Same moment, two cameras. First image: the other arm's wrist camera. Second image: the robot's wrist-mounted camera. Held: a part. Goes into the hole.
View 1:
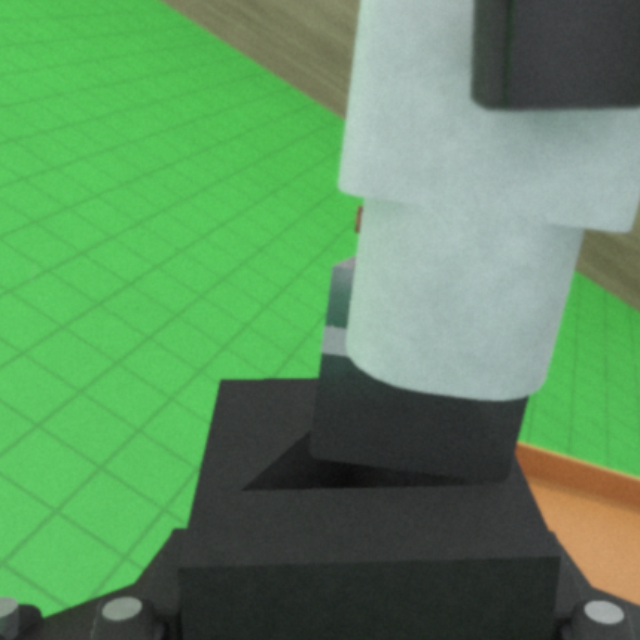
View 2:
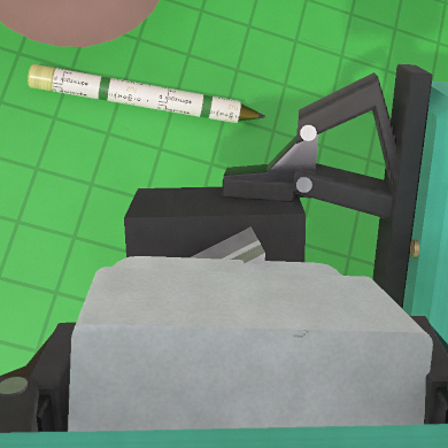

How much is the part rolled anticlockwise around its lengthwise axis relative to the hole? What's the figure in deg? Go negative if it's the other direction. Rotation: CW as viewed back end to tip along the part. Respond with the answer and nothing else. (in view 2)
-5
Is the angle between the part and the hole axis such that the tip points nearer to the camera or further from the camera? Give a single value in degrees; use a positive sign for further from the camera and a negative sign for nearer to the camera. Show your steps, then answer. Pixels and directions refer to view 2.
Tip at (219, 272)
50 mm back along its center line: (237, 346)
If it were straight, that would be at (216, 373)
The difference has a component of 26.5 px nearer to the camera
At about 4.48 px/mm, that's 26.5 / 4.48 = 5.9 mm
Its back end leans asin(5.9 / 50) = 7° that way, so its tip points further from the camera
=> 7
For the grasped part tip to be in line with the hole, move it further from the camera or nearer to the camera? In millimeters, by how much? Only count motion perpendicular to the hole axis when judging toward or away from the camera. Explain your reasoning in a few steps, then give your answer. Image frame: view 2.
View 2: tip at (219, 272), hole at (217, 290)
View 1: tip at (406, 439), hole at (359, 451)
Let g be the gap along the axis, d the offset away from view 2's camera, and s the offset to the right in view 2
s ≈ 0.4 mm
In view 2 it looks -5.1 mm out along the axis: 0.43 g + 0.9 d = -5.1
In view 1 it looks 1.8 mm out along the axis: 0.86 g - 0.01 d - 0.51 s = 1.8
Solving: g = 2.3 mm, d = -6.7 mm
=> 6.7 mm further
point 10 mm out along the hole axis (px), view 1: (360, 388)
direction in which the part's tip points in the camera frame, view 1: [-0.13, 0.89, 0.43]
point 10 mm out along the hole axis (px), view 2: (216, 307)
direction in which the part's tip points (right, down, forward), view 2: [-0.12, -0.14, 0.98]
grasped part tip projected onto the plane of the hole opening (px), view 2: (219, 268)
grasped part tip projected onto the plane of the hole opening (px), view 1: (406, 453)
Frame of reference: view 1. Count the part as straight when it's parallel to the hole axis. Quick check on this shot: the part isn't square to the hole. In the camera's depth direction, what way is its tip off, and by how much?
Away from the camera, 4°
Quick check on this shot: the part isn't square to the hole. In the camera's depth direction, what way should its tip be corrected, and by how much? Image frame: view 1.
Toward the camera, 4°
